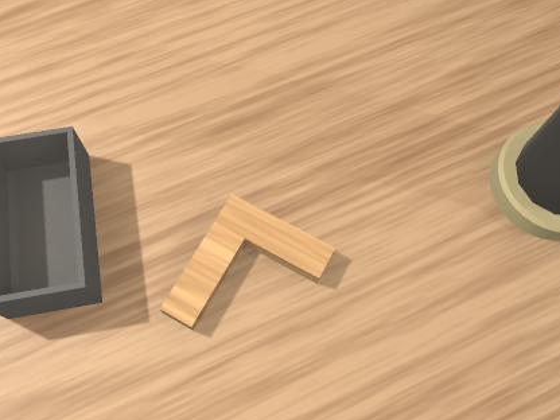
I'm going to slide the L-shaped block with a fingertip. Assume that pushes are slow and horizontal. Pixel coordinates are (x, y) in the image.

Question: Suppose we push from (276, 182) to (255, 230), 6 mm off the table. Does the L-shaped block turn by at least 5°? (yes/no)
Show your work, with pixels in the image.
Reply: In the image, it goes mostly down.
The center of mass is at (242, 255).
The push's line passes through the center of mass.
Pushing down, through the center of mass, slides it with almost no turn.
Answer: no
